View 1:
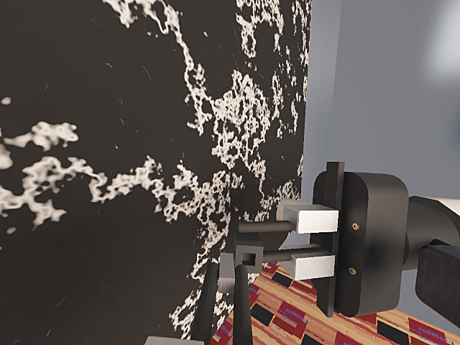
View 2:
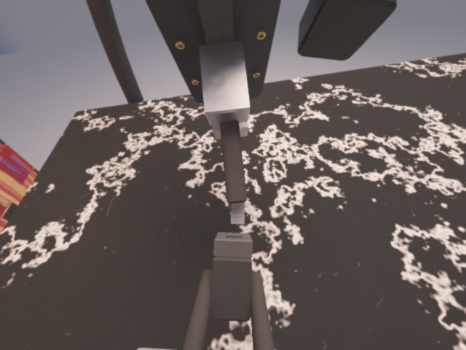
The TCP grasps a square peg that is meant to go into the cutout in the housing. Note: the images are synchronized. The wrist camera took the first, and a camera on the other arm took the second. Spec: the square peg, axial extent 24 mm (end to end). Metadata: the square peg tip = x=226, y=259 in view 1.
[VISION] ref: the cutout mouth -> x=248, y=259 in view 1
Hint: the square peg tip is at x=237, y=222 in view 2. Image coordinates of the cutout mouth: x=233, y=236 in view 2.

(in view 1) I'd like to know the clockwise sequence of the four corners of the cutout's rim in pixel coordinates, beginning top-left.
x=242, y=253, x=255, y=253, x=254, y=266, x=242, y=265
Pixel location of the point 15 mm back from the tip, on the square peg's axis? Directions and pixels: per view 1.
x=226, y=274
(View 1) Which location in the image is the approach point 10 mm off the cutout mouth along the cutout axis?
x=249, y=268
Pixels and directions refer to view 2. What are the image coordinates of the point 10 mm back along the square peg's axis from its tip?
x=238, y=204
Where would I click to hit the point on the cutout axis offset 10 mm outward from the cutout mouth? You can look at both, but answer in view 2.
x=234, y=215
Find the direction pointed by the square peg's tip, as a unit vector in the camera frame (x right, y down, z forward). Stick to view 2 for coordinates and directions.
[-0.03, 1.00, -0.05]
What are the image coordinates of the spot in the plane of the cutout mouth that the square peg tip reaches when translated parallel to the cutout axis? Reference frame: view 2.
x=237, y=231
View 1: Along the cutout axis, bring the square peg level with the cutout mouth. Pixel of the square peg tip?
x=226, y=255
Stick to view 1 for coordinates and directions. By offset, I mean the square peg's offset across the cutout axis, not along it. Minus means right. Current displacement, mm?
13.7 mm
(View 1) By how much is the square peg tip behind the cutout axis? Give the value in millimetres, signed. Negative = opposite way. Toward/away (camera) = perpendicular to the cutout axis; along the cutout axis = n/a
-2.9
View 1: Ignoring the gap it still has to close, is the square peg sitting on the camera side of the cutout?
Yes
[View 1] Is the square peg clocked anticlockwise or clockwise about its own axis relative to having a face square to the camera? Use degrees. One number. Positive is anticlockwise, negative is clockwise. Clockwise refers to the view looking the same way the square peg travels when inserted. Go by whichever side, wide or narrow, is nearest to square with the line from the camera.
-5
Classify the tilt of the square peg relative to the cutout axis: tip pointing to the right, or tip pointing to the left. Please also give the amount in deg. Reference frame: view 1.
left, 3°
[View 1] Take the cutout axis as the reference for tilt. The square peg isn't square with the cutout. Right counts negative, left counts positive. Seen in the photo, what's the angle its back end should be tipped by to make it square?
3°
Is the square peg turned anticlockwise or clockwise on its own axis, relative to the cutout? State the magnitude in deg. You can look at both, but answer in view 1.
clockwise, 2°
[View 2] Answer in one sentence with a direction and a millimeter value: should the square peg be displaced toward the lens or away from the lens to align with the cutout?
It should be displaced 13.9 mm toward the lens.
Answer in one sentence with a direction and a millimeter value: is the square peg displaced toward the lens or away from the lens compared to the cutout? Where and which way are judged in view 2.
It is displaced 13.9 mm away from the lens.
